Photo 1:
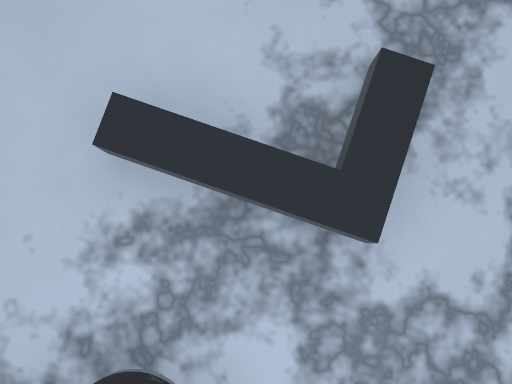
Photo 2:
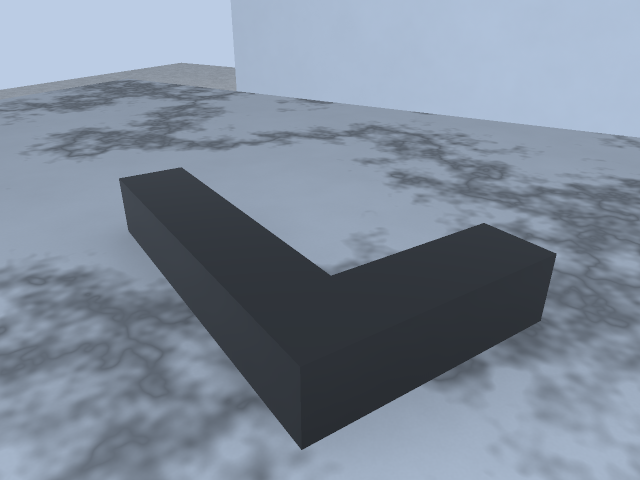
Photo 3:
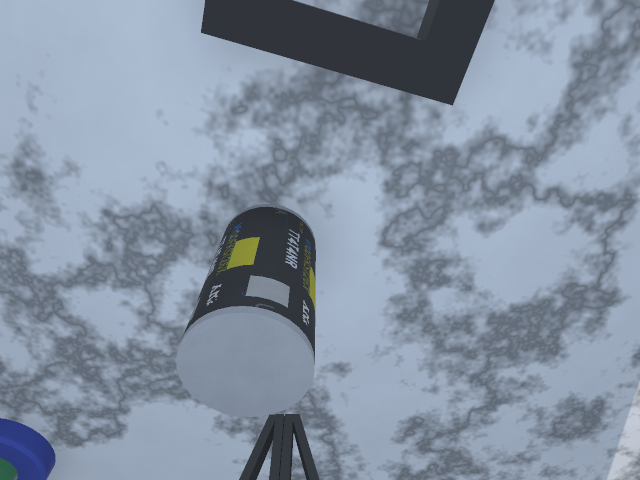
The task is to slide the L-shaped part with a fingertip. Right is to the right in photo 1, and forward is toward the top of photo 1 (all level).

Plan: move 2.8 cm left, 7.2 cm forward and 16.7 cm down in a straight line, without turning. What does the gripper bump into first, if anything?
Nothing
